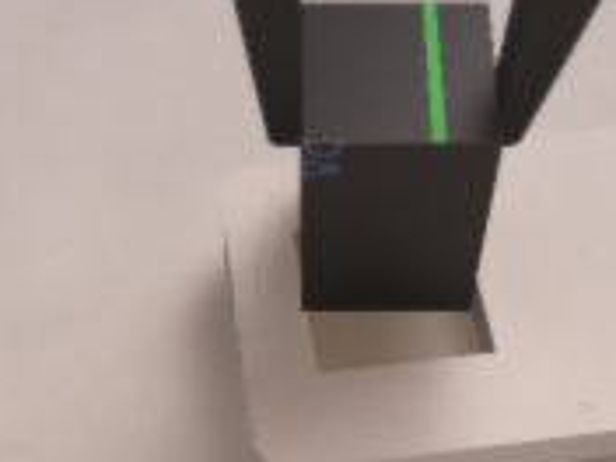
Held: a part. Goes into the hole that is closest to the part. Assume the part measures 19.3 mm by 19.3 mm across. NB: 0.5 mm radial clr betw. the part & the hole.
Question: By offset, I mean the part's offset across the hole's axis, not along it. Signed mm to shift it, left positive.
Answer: -2 mm
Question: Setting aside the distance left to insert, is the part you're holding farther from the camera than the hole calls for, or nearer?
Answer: Farther
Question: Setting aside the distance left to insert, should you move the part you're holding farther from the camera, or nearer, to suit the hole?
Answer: Nearer
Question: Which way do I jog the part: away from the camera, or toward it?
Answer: toward
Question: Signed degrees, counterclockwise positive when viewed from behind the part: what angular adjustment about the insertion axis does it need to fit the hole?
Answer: +8
